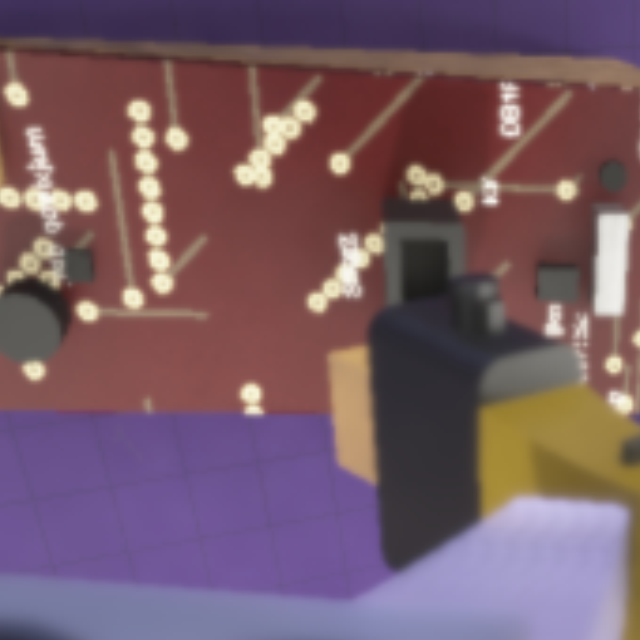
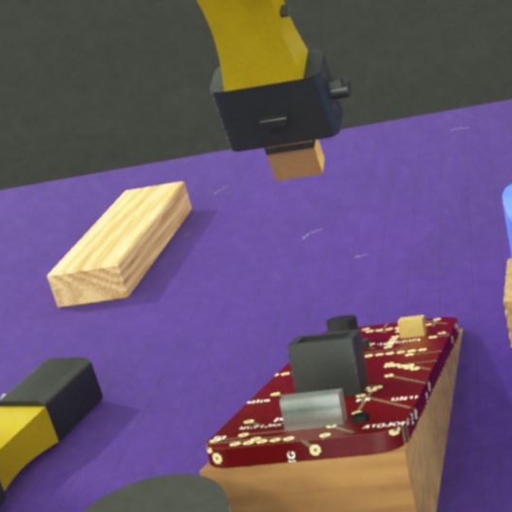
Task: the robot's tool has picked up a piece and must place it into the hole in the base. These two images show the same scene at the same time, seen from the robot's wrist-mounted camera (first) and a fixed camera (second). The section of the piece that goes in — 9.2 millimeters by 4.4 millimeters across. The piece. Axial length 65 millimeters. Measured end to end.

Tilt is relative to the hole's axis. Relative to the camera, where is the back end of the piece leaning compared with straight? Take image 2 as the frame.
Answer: Toward the camera
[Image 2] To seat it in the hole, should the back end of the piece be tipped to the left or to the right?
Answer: right
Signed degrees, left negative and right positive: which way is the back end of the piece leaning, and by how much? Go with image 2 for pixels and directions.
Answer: -8°
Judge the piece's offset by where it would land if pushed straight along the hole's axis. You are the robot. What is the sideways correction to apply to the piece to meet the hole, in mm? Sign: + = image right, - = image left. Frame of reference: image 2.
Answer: -1 mm
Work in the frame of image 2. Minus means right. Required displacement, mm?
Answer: 1 mm
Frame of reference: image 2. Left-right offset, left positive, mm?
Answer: -1 mm
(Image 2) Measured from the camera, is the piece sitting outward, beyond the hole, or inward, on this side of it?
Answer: Outward
